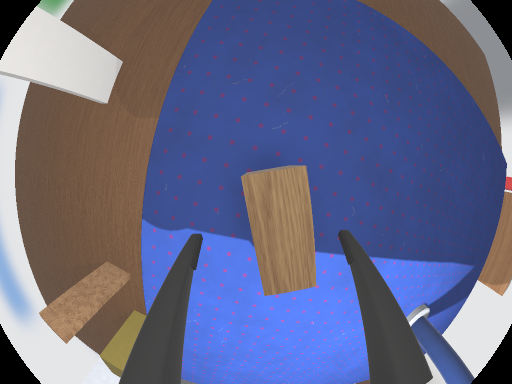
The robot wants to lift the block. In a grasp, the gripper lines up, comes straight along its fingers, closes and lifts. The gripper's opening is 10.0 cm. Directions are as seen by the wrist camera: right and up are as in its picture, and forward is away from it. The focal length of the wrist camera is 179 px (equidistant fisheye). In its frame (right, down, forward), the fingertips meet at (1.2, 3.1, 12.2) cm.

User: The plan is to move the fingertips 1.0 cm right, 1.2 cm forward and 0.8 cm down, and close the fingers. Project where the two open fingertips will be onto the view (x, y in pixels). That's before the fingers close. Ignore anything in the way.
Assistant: (219, 242) and (342, 237)

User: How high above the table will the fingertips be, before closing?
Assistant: 6.1 cm

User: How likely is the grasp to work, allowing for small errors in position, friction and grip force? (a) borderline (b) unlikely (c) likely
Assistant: c

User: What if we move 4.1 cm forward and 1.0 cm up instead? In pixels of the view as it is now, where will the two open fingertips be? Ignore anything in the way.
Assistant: (214, 214) and (320, 212)

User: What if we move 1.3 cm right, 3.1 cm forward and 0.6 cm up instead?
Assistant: (226, 220) and (337, 217)
